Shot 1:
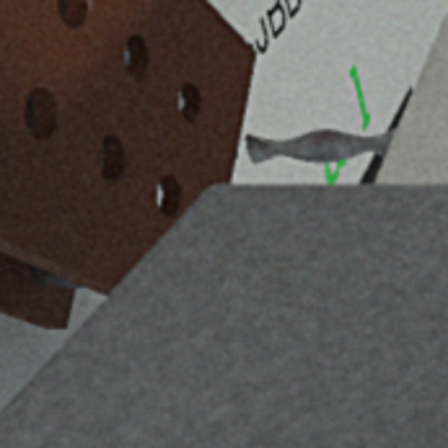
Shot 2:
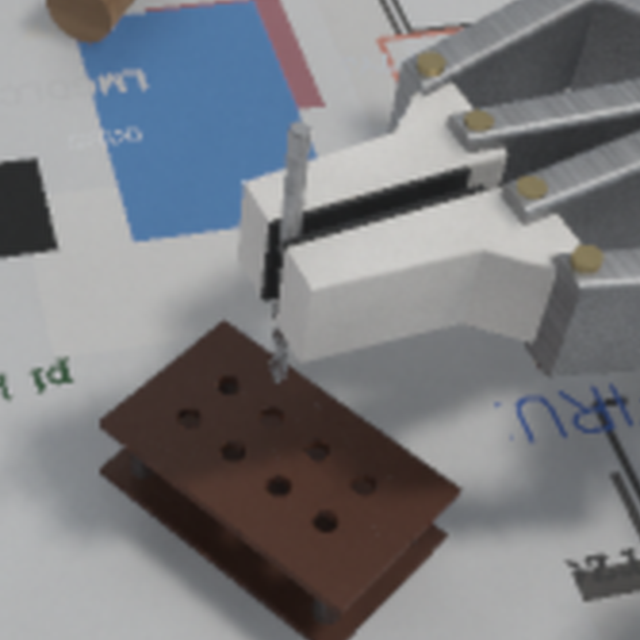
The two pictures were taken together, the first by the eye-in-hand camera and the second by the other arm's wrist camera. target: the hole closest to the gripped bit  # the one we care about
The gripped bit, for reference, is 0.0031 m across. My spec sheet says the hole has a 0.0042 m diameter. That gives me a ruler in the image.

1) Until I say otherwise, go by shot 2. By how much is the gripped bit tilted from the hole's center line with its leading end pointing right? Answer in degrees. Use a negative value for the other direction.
+1.3
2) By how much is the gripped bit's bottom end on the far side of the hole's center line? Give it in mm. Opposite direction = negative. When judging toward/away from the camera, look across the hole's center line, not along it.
-0.9
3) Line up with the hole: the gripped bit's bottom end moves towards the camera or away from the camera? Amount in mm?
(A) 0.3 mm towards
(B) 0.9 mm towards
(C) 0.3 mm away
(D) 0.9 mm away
D
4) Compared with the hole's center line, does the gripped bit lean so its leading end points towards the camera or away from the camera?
Away
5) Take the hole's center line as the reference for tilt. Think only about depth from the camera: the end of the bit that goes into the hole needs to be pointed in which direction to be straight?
Toward the camera
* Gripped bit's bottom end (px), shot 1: [250, 148]
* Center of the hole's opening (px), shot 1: [114, 158]
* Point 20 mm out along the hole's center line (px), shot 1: [340, 158]
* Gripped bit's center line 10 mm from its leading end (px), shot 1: [364, 144]
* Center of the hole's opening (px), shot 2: [272, 417]
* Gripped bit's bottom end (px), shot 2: [277, 376]
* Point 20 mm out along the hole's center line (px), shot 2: [282, 341]
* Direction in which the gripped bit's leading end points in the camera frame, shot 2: [-0.01, 0.60, 0.80]
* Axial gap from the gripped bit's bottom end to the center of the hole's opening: 12.1 mm
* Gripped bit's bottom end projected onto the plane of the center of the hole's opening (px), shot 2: [271, 421]
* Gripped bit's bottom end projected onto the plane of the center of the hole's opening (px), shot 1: [113, 148]
